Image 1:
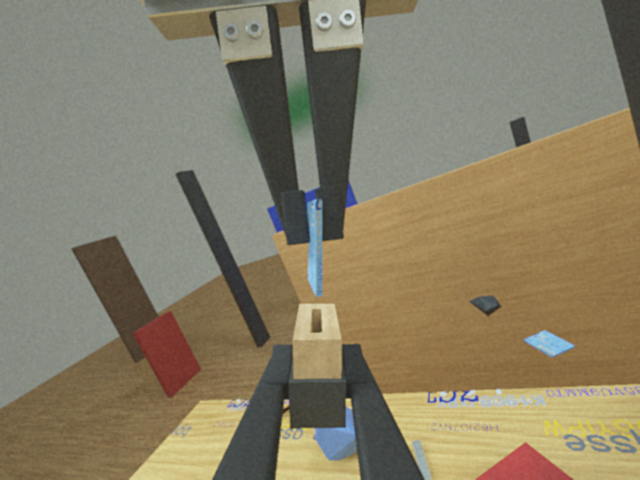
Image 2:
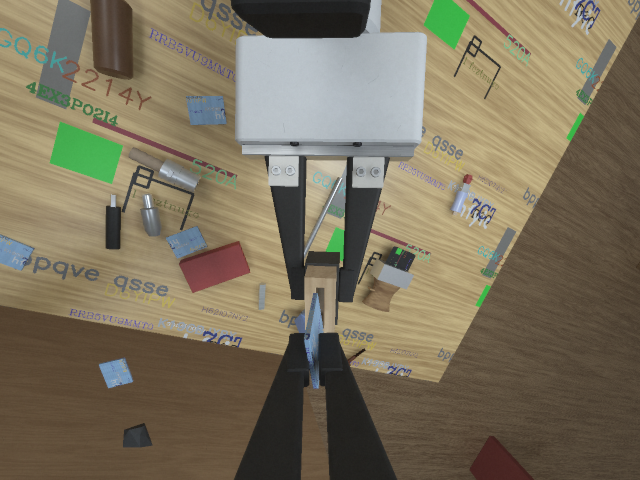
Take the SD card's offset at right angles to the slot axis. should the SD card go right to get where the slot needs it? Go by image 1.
yes
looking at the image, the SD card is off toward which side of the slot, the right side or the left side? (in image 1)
the left side
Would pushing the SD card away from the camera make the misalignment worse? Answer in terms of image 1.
No
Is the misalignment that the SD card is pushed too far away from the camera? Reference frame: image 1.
No
